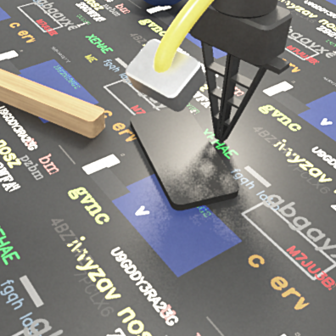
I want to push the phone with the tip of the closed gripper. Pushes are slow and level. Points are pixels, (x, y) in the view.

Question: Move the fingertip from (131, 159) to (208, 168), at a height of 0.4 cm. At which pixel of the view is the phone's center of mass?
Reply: (180, 153)

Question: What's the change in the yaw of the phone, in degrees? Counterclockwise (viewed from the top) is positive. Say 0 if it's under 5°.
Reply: 38
